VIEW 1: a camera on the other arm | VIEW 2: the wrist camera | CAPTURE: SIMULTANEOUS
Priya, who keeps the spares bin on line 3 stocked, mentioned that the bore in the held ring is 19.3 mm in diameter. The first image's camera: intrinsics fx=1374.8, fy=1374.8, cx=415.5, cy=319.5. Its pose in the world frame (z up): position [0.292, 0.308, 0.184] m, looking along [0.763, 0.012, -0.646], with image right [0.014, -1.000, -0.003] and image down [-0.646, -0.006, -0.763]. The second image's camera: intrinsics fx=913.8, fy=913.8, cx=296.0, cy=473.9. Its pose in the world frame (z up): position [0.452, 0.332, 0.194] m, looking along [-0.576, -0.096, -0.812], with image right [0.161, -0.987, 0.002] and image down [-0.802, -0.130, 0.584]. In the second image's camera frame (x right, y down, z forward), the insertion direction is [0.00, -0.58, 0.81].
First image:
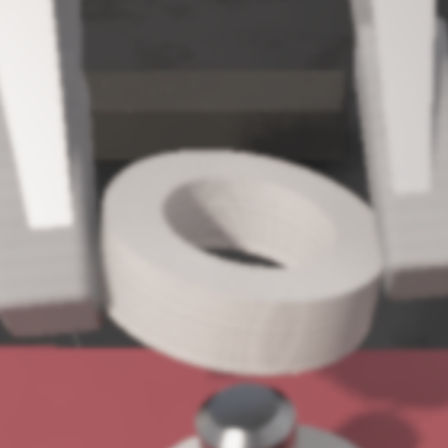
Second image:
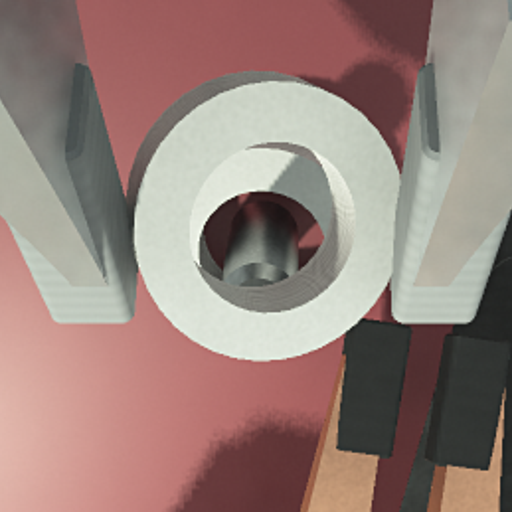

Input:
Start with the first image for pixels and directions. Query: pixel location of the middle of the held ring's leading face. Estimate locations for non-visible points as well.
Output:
[235, 292]

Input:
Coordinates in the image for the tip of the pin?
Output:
[244, 407]

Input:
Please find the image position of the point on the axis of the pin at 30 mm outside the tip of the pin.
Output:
[217, 175]

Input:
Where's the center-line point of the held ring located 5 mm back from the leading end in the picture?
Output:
[242, 255]

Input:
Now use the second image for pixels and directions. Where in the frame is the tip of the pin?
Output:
[258, 305]

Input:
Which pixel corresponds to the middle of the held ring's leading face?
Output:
[255, 210]

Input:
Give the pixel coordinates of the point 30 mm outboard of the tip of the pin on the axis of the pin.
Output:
[250, 425]

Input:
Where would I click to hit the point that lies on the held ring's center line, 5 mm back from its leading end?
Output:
[265, 220]

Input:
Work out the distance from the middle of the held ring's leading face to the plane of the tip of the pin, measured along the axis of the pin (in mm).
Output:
4.2 mm

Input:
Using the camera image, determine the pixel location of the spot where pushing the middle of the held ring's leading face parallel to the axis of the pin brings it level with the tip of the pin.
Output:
[257, 198]

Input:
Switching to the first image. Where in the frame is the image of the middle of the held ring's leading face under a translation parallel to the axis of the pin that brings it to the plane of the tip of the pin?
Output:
[238, 320]

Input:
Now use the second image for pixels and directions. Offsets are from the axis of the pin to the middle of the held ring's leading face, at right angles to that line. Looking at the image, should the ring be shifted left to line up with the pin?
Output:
No

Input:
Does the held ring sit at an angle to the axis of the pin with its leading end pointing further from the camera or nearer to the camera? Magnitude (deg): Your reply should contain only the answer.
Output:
Further, 7 degrees

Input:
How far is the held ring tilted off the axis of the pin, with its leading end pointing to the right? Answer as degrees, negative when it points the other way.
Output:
-14

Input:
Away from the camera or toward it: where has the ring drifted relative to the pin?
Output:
Toward it

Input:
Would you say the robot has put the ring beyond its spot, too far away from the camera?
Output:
No

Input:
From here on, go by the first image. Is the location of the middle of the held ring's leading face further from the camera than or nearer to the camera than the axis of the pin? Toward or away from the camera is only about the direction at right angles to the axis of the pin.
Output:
Further
